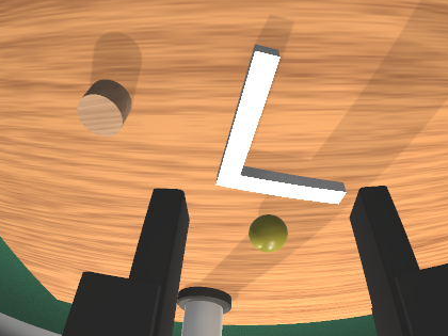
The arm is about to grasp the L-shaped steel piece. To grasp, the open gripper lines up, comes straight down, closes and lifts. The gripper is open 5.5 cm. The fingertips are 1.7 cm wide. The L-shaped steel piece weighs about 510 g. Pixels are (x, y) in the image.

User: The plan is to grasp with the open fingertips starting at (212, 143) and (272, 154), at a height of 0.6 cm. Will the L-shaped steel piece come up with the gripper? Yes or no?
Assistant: Yes
